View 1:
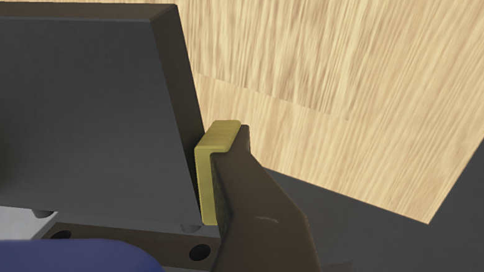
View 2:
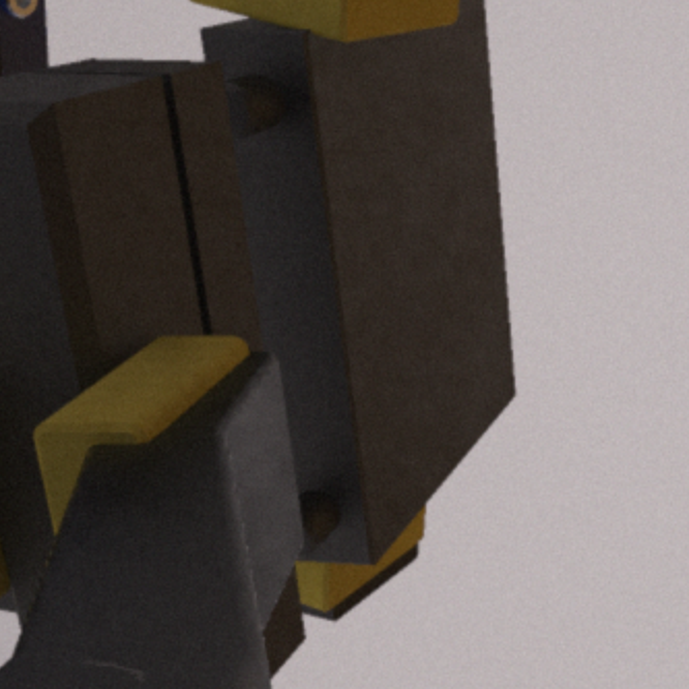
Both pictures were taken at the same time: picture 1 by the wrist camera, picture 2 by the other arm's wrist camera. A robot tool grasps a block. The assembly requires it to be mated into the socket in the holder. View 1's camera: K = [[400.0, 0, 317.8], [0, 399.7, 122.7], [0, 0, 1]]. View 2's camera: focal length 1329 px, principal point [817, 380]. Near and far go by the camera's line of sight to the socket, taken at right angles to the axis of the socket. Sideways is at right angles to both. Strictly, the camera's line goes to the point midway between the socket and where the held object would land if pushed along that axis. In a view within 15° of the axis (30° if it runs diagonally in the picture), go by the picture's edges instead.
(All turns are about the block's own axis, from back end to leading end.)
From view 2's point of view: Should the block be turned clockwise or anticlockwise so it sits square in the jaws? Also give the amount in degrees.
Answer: 10 degrees clockwise
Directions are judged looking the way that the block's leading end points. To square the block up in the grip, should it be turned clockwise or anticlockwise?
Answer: Anticlockwise
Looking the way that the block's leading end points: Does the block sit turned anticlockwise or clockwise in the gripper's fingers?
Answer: Clockwise
